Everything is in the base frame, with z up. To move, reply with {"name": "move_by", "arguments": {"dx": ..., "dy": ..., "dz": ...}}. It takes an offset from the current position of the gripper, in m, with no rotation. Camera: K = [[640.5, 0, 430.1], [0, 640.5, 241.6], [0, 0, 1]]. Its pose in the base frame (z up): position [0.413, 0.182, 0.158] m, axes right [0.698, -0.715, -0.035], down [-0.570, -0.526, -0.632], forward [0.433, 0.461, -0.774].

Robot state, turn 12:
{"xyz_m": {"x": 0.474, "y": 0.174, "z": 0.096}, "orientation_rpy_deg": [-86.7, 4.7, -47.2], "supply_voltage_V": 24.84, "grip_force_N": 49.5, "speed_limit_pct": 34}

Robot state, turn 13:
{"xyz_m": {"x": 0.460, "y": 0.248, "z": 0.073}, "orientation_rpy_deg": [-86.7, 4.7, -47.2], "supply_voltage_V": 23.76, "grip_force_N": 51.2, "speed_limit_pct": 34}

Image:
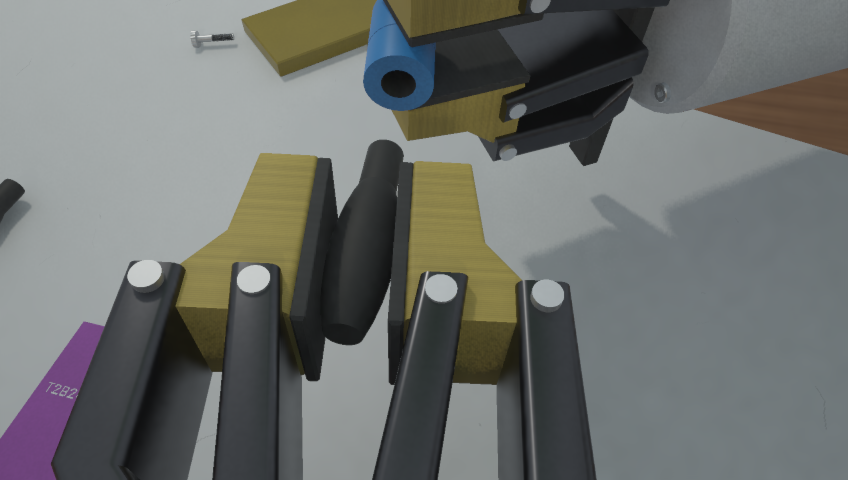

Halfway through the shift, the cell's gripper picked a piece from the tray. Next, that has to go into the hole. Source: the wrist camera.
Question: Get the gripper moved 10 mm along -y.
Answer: {"name": "move_by", "arguments": {"dx": 0.000, "dy": -0.010, "dz": 0.000}}

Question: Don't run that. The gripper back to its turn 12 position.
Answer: {"name": "move_by", "arguments": {"dx": 0.014, "dy": -0.074, "dz": 0.023}}

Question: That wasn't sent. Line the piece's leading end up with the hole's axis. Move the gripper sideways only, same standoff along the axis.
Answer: {"name": "move_by", "arguments": {"dx": 0.001, "dy": -0.001, "dz": 0.000}}
